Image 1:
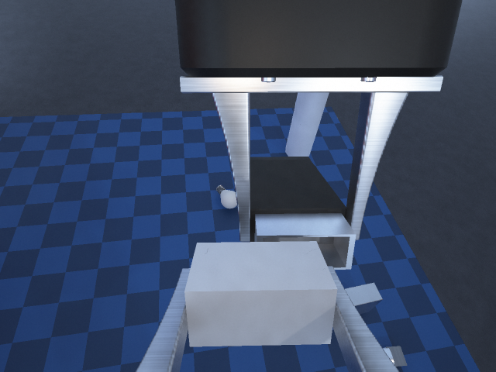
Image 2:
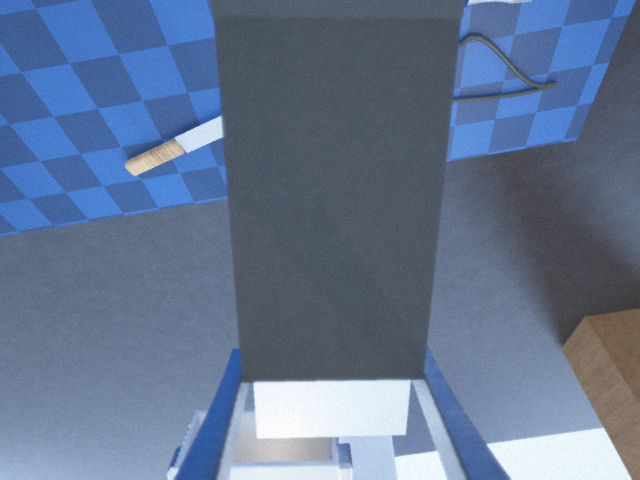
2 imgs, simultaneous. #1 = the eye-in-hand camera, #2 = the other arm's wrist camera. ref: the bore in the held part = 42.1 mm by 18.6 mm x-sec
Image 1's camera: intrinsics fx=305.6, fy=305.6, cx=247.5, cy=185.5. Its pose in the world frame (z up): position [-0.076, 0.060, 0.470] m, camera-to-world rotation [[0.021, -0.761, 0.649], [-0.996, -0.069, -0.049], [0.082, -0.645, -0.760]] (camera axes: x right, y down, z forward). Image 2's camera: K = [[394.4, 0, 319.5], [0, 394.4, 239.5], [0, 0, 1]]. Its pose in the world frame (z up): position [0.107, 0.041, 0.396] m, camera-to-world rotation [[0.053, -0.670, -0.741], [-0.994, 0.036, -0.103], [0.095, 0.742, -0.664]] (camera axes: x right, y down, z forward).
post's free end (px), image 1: (305, 252)
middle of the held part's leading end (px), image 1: (256, 265)
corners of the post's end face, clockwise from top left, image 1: (256, 235), (356, 234), (351, 269), (256, 270)
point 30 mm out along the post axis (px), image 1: (323, 304)
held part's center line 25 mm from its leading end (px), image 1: (260, 313)
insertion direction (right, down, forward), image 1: [-0.02, -0.36, 0.93]
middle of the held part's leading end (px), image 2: (261, 435)
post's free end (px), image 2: (330, 413)
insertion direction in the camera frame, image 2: [0.00, -0.94, -0.33]
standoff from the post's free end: 0.0081 m
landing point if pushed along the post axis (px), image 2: (259, 413)
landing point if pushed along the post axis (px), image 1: (255, 254)
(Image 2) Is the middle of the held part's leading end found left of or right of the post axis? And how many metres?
left, 0.0208 m
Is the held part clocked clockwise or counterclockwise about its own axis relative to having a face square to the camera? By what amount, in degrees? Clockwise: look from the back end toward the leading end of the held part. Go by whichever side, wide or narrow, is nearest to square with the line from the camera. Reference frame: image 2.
counterclockwise, 9 deg
